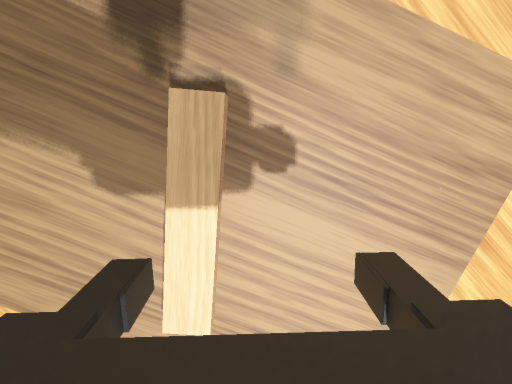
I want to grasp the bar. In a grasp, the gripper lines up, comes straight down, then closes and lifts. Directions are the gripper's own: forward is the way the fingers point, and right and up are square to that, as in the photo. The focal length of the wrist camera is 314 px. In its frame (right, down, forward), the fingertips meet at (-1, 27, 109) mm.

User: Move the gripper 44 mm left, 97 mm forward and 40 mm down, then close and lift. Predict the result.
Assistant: The fingers miss it, and close on air.

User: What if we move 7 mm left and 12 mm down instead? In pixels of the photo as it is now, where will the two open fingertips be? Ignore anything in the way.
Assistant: (137, 304) and (334, 298)

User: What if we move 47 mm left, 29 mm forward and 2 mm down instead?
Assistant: (66, 250) and (226, 246)

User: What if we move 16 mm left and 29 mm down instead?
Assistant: (115, 348) and (307, 342)

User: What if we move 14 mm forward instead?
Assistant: (164, 257) and (343, 252)

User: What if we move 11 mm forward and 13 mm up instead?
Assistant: (159, 228) and (346, 223)

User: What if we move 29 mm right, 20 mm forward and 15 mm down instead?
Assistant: (240, 283) and (406, 279)
